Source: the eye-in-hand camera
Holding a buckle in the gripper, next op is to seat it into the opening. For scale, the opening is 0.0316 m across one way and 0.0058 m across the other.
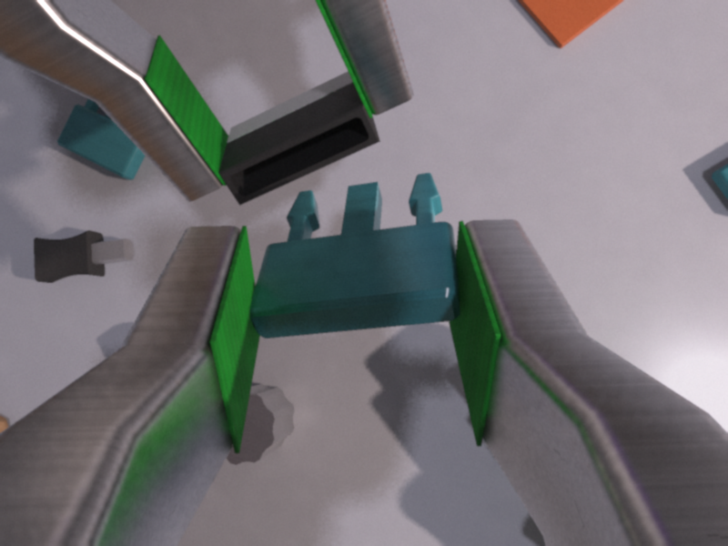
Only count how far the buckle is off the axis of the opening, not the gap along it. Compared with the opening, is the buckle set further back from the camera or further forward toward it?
Further back
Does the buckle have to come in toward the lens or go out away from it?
in
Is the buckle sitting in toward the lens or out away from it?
out
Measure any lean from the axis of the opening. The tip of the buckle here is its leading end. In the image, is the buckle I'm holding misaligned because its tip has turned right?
Yes
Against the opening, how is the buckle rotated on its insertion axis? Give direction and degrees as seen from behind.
Clockwise 11°
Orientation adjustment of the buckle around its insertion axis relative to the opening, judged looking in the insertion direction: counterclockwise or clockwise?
counterclockwise
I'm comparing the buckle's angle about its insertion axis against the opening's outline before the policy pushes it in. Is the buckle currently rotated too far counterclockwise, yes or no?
No.
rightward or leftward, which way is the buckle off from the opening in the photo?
rightward
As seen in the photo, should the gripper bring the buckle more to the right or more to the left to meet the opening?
It should bring it more to the left.
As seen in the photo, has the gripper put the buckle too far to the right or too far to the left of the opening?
It has put it too far to the right.
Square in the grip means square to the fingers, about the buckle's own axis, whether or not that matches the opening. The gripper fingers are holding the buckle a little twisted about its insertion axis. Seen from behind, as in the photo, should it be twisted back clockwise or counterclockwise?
Clockwise
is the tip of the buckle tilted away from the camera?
no
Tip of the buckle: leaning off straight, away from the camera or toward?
Toward
